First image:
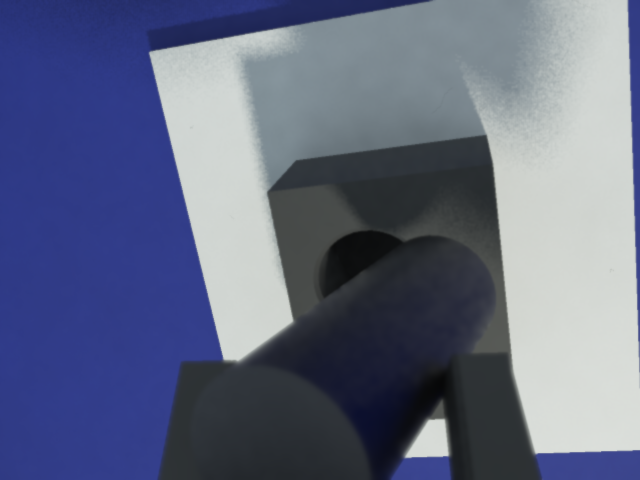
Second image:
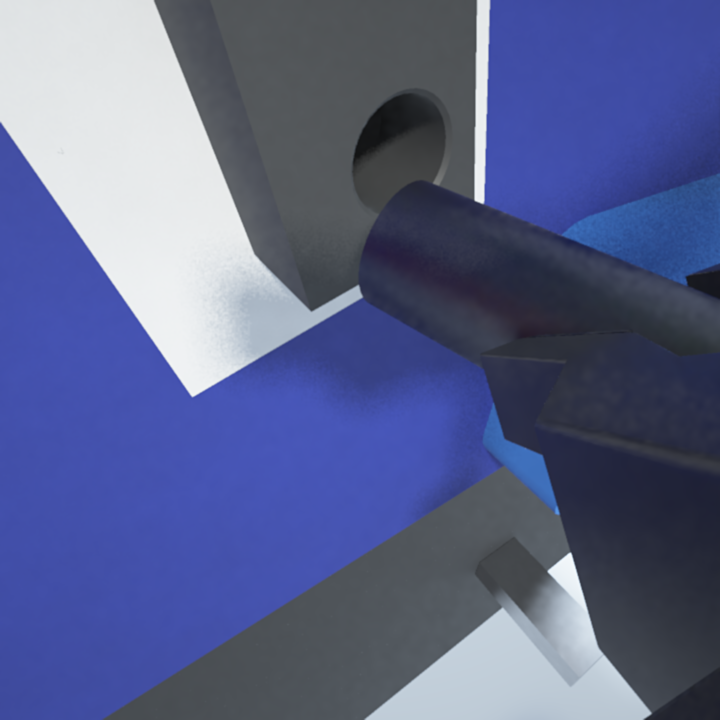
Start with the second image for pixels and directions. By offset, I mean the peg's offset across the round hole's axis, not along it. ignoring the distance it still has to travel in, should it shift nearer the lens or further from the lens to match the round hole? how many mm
further from the lens, 8.1 mm
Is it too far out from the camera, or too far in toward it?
Too far in toward the camera, 8.1 mm.
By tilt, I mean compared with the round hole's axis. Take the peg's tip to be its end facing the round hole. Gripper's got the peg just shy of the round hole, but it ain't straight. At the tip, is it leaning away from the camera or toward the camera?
Toward
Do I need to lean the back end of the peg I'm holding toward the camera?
Yes.
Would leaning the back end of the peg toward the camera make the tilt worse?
No
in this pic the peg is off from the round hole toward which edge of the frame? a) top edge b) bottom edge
b
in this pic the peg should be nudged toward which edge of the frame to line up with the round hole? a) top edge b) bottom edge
a
